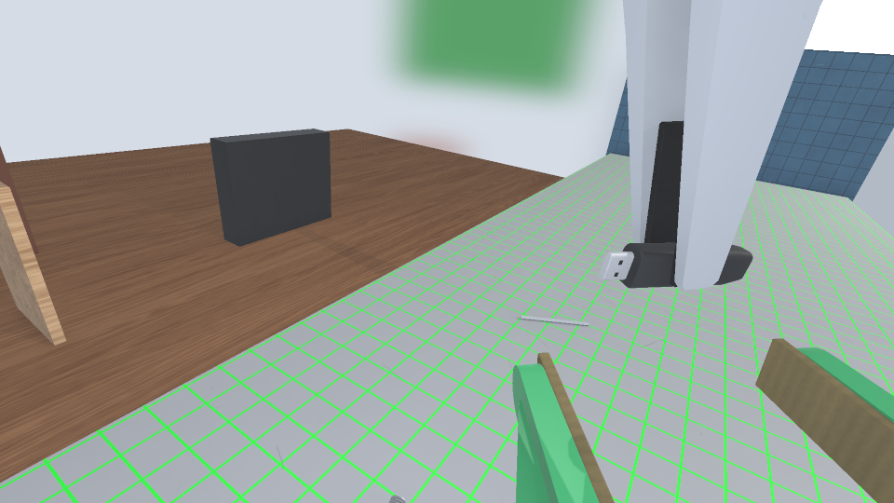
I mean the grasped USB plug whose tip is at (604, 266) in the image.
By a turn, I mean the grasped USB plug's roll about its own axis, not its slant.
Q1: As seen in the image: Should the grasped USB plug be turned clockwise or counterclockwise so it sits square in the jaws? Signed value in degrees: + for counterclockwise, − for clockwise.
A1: 13

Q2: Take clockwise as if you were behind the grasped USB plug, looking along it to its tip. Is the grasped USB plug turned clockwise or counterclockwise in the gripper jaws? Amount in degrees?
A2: Counterclockwise, 13 deg
